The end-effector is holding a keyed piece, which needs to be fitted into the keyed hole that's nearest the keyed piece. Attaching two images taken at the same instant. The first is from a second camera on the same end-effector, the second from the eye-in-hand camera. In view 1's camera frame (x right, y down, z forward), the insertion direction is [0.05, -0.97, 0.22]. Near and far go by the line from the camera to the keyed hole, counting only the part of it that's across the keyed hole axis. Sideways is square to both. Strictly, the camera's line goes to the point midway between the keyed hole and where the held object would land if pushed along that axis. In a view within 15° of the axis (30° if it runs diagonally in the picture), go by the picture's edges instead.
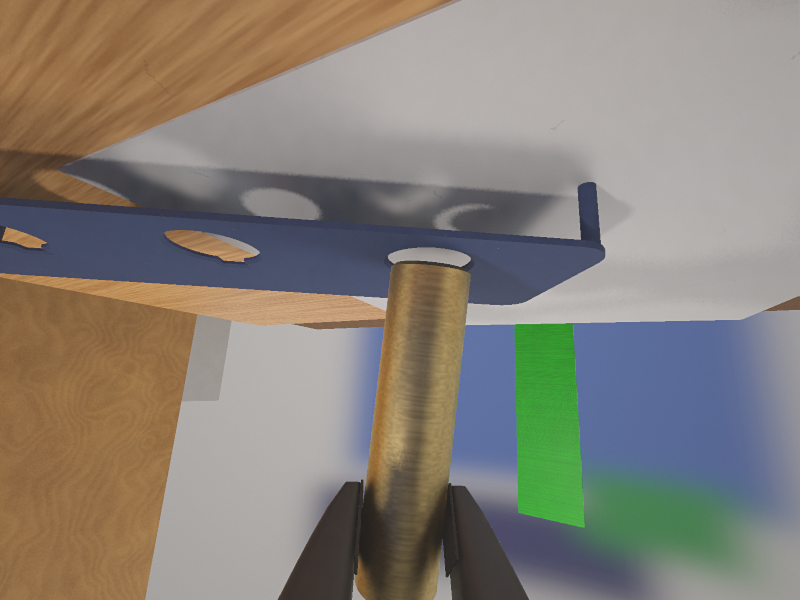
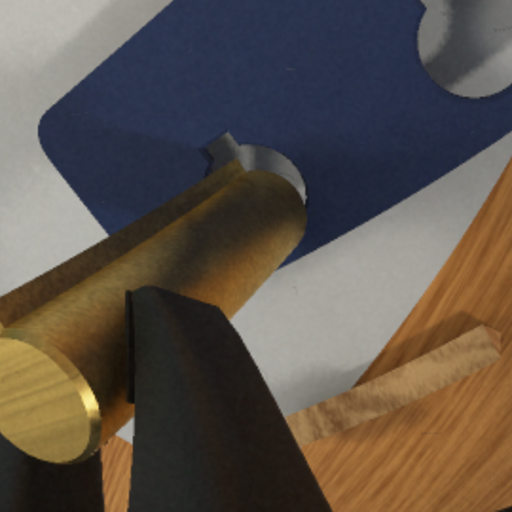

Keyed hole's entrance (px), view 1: (428, 264)
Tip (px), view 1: (431, 267)
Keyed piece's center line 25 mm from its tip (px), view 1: (422, 348)
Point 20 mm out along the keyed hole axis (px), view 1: (426, 324)
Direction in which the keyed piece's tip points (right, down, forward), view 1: [0.12, -0.99, 0.05]
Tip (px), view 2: (263, 213)
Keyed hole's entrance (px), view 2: (254, 192)
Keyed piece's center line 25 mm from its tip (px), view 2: (224, 248)
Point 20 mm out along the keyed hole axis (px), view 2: (229, 231)
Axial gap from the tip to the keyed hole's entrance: 2.9 mm
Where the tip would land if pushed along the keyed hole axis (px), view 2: (266, 208)
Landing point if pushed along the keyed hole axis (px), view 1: (431, 258)
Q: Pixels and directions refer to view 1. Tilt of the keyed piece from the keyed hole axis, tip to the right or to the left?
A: Right
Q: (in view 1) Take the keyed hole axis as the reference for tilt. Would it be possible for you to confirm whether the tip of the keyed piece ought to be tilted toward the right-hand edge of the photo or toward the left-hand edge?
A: It ought to be tilted toward the left-hand edge.
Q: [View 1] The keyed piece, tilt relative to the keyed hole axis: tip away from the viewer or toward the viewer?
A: Toward
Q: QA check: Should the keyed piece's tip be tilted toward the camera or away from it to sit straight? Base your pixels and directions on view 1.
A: The tip should be tilted 10° away from the camera.
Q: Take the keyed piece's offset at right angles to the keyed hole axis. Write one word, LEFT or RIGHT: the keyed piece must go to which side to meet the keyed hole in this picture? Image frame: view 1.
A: LEFT
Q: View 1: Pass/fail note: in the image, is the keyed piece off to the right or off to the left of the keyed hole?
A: Off to the right
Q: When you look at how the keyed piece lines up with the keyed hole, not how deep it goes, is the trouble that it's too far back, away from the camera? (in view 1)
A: No
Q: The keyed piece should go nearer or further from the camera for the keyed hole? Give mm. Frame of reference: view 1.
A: Further, 5.2 mm.
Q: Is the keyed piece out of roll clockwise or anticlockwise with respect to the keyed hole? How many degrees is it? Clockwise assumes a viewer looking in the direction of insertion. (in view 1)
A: 0°
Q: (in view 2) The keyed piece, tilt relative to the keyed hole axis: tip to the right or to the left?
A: Right
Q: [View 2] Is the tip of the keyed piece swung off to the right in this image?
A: Yes.
